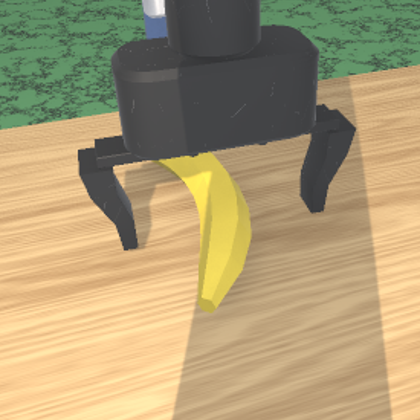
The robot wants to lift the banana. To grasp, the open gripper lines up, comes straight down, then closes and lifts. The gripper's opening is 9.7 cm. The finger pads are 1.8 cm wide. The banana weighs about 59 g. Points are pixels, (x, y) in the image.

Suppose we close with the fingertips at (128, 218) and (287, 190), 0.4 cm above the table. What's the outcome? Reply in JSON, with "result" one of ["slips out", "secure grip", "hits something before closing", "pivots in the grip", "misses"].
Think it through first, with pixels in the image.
Way in: clear.
The fingers overlap it by 2.0 cm from their tips.
Width at the pads: 2.9 cm
Once gripped, the pads press on it about 5° from head-on.
Weight: about 59 g
Center of mass: (205, 194), 0.7 cm horizontally from the middle of where it's gripped
The pads can hold that.
Answer: {"result": "secure grip"}
